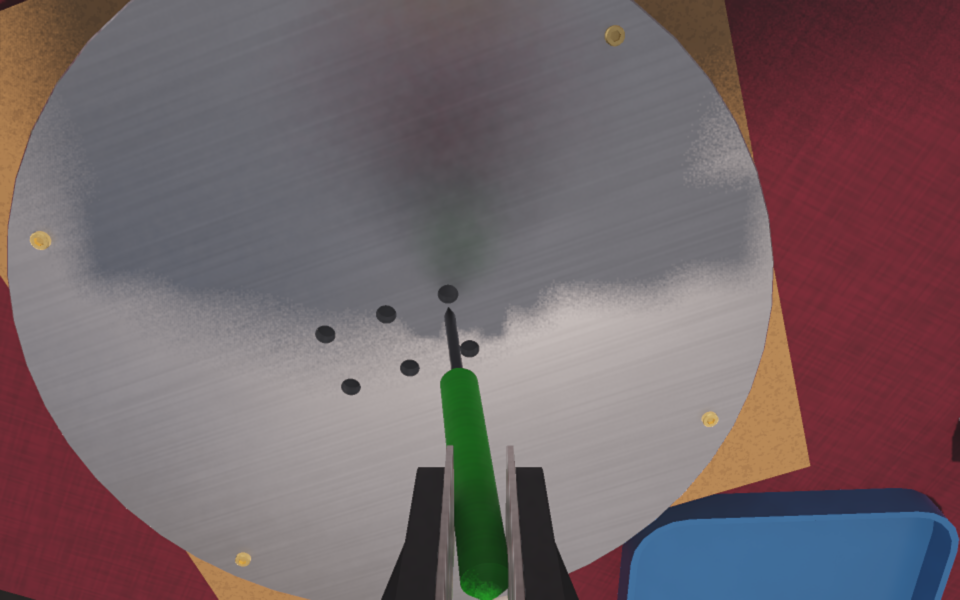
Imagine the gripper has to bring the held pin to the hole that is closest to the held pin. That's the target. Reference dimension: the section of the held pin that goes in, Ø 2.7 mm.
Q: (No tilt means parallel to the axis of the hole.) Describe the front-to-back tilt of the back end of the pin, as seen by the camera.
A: Leaning away from the camera
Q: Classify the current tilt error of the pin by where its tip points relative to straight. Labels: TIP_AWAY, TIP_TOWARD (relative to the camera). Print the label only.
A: TIP_TOWARD
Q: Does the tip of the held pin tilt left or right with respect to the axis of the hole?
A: Left
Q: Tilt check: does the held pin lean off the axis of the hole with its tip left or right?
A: Left
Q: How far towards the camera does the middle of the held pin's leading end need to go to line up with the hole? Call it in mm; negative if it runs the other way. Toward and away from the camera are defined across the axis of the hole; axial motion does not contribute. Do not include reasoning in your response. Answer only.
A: 2.8
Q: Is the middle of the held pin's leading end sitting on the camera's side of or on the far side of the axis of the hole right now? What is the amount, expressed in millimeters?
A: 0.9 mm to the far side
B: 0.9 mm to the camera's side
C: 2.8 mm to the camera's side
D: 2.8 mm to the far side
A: D
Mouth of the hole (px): (448, 294)
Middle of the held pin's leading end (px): (448, 307)
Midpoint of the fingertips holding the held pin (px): (480, 495)
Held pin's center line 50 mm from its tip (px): (467, 446)
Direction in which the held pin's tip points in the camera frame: [-0.11, -0.51, 0.86]
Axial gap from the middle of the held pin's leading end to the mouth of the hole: 1.7 mm
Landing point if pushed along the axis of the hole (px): (448, 304)
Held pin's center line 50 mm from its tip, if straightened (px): (449, 425)
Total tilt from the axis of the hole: 7°
